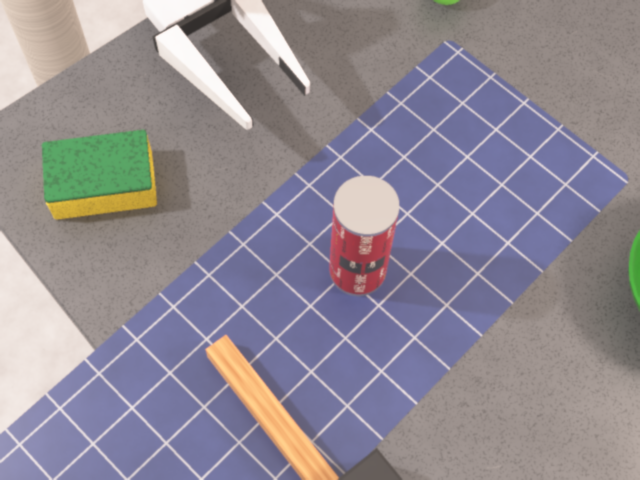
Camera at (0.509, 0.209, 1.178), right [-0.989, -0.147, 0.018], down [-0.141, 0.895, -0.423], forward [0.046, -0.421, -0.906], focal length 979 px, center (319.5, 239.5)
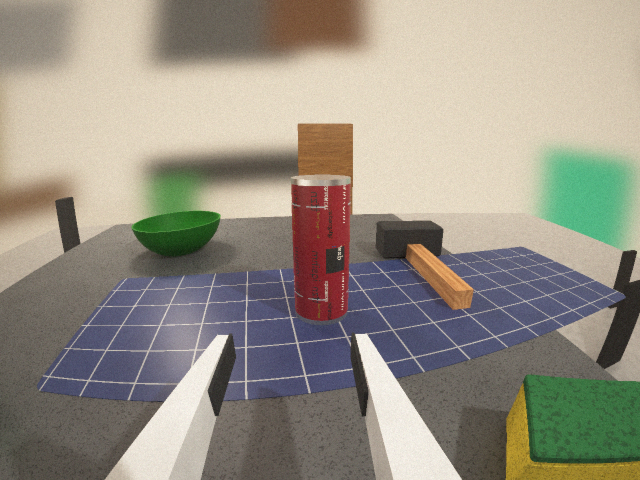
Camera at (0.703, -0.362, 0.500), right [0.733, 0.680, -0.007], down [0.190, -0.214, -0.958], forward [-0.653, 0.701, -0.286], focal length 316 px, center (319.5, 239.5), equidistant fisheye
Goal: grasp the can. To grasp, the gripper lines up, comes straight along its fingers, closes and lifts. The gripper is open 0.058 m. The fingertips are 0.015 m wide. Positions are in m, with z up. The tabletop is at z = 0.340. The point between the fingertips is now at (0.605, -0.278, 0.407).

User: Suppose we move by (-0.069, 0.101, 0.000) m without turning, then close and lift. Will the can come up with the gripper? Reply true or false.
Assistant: false

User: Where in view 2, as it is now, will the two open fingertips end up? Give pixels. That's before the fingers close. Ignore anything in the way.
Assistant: (290, 261) and (359, 259)

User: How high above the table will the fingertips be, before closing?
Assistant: 0.067 m
